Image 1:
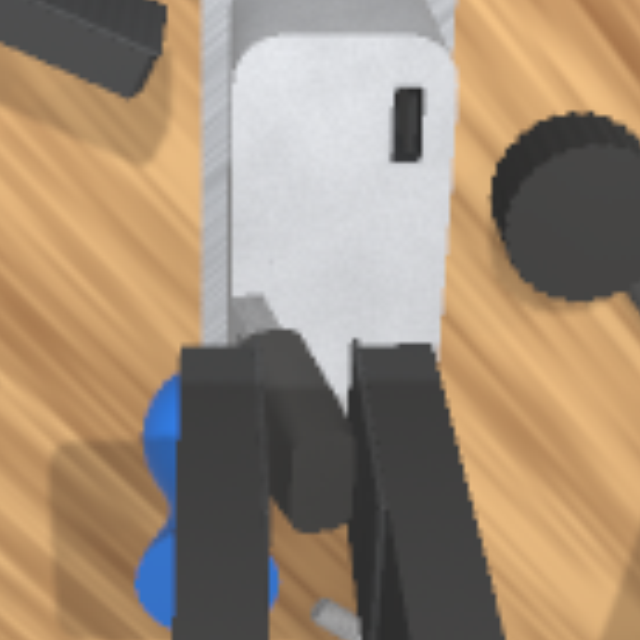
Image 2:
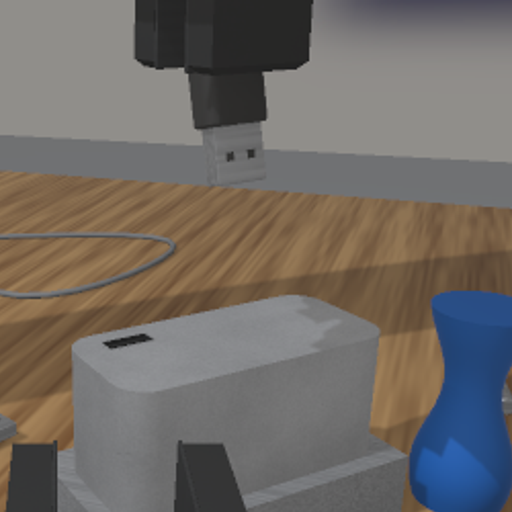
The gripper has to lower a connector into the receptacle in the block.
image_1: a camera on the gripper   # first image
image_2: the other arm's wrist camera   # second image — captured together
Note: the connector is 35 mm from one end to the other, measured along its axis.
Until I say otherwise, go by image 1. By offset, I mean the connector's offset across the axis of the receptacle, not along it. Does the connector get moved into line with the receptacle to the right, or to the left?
right

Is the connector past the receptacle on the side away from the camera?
Yes

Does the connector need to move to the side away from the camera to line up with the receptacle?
No

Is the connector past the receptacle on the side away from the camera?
Yes

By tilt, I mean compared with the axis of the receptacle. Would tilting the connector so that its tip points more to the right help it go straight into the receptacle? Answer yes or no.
yes
